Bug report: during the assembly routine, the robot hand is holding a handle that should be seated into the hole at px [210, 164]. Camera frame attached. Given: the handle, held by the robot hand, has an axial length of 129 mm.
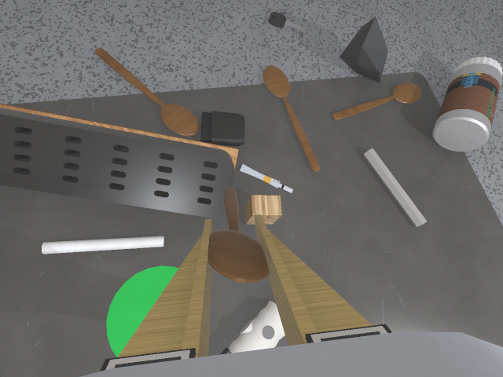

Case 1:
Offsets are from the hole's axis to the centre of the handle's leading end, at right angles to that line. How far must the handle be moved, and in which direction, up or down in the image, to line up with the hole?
17.3 mm up
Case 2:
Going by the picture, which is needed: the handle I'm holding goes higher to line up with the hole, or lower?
higher
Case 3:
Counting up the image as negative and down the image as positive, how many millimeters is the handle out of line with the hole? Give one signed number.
+17.3 mm
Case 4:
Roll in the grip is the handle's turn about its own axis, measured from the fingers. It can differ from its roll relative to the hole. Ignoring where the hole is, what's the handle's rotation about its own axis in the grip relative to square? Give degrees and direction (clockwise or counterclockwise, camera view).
19° clockwise
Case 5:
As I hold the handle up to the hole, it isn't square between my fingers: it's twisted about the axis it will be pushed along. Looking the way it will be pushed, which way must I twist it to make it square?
Counterclockwise
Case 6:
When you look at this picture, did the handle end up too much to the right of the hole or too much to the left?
right
